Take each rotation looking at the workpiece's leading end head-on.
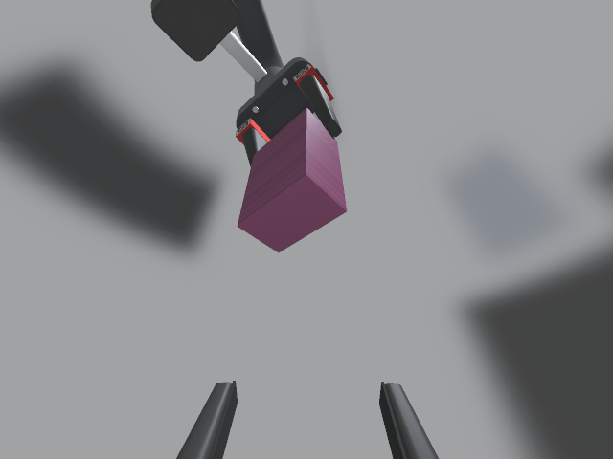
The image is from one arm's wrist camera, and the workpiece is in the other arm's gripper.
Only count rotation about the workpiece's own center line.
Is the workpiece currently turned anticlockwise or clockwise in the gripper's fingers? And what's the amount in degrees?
anticlockwise, 5°
